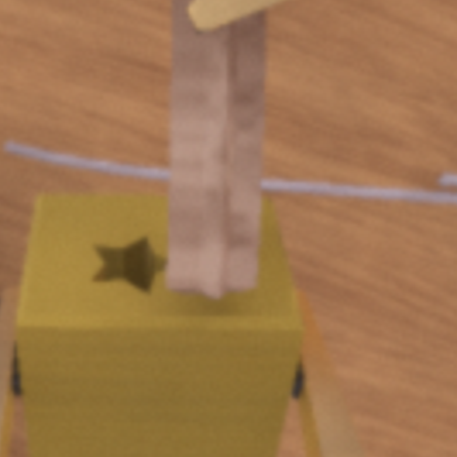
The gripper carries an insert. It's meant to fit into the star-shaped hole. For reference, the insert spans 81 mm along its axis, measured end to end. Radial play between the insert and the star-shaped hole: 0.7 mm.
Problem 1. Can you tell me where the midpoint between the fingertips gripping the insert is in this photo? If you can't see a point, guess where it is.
(188, 21)

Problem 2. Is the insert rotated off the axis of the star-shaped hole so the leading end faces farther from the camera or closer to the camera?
closer

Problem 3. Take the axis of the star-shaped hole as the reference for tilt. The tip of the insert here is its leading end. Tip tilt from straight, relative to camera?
21.7° toward the camera.

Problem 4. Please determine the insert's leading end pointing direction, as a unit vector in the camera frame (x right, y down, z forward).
[0.00, 0.96, 0.29]

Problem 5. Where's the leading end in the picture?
(208, 288)

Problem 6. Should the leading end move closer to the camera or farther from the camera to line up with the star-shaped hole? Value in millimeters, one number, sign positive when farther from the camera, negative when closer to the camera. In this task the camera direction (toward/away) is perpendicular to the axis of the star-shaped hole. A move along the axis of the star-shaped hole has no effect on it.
11.1

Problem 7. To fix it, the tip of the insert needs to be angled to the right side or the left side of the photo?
It needs to be angled to the left side.

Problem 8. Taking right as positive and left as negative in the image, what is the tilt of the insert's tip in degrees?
1.7°

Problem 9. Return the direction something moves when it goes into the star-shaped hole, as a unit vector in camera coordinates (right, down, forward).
[0.00, 0.78, 0.63]

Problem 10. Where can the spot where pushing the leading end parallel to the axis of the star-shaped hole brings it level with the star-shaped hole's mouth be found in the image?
(206, 310)

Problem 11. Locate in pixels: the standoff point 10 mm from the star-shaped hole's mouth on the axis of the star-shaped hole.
(133, 214)

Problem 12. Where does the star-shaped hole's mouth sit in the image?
(132, 263)
